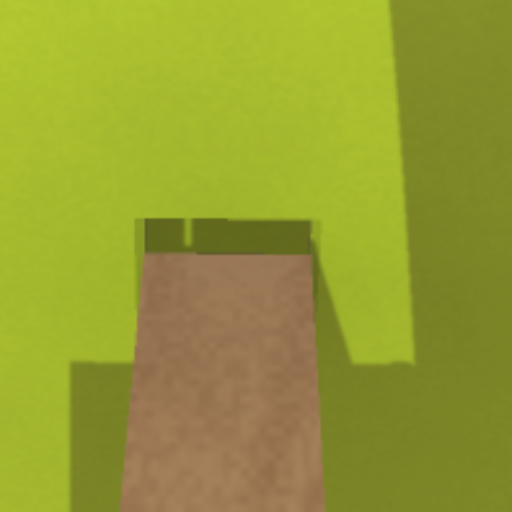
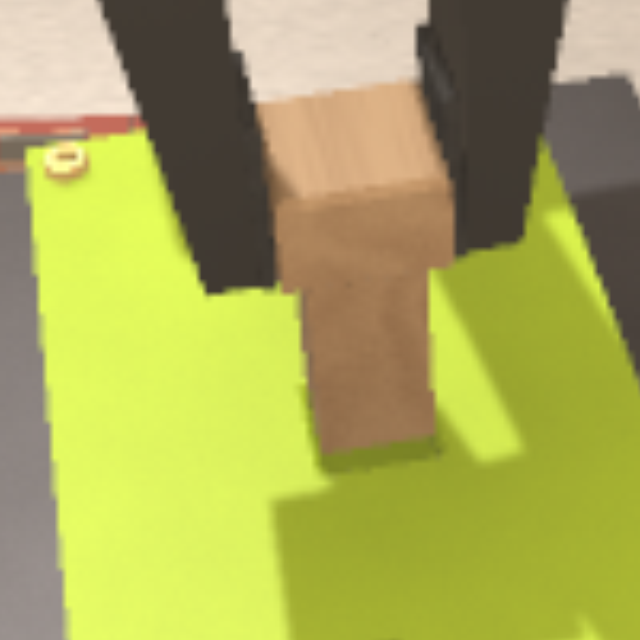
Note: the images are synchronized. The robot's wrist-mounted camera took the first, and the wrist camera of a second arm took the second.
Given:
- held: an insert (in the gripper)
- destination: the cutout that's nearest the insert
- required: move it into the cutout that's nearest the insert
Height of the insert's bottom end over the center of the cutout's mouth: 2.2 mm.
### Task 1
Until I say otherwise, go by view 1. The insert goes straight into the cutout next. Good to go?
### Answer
Yes. It's lined up and straight, so guide it straight in.
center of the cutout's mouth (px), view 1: [227, 285]
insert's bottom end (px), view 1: [226, 307]
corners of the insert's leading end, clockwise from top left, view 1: [151, 253], [303, 254], [297, 359], [152, 358]
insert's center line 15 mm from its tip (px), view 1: [223, 480]
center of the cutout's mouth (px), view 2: [370, 419]
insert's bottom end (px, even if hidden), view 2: [369, 407]
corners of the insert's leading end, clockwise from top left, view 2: [310, 379], [410, 362], [430, 435], [326, 453]
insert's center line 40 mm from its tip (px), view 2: [348, 153]
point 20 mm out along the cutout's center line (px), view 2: [360, 301]
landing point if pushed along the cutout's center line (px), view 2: [370, 419]
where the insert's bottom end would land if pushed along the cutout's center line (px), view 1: [226, 285]
